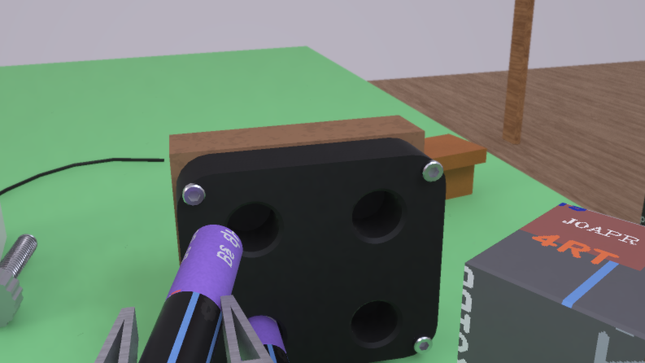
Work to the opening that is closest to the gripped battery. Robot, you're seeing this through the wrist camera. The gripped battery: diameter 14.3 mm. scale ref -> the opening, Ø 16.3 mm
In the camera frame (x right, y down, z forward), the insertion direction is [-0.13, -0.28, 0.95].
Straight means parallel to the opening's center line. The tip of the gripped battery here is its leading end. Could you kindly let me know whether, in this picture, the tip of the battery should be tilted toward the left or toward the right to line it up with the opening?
The tip should be tilted toward the left.
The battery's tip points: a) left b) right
b
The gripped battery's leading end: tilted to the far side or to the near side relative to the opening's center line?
Near side
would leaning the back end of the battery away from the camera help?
no
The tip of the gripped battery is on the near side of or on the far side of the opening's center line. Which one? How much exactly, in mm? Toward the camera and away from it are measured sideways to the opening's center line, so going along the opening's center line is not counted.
Near side, 6.4 mm
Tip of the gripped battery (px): (217, 246)
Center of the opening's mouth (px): (253, 229)
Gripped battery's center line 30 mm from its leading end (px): (189, 326)
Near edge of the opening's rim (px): (248, 206)
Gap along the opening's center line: 15.4 mm
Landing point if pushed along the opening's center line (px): (212, 221)
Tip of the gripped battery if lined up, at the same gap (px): (262, 255)
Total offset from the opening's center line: 13.0 mm
